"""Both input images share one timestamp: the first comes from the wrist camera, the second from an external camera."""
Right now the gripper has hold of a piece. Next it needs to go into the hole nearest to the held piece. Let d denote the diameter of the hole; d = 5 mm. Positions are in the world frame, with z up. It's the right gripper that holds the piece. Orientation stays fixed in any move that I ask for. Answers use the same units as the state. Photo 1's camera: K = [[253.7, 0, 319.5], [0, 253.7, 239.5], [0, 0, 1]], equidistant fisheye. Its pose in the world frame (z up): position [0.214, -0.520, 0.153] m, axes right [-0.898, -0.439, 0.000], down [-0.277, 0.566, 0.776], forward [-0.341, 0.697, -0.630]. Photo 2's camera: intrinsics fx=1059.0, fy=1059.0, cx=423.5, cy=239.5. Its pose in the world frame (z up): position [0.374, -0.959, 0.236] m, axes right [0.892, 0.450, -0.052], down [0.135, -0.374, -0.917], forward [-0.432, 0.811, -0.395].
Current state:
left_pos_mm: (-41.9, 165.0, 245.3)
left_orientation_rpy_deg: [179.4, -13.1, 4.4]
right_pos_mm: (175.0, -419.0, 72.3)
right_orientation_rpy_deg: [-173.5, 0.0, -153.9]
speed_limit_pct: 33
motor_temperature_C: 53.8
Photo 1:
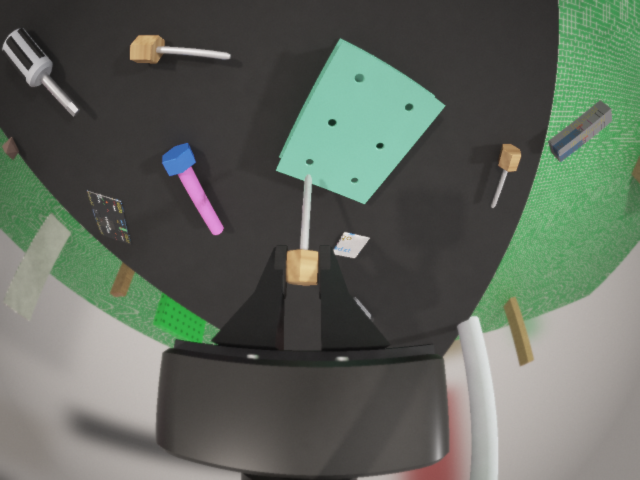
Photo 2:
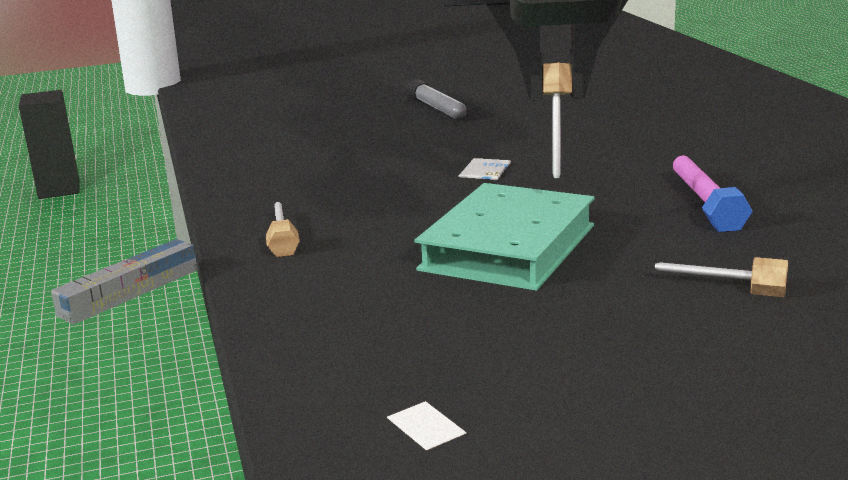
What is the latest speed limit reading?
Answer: 33%
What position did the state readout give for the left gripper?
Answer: (-41.9, 165.0, 245.3)
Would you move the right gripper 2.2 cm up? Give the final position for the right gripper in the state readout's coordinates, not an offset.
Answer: (175.0, -419.0, 94.3)
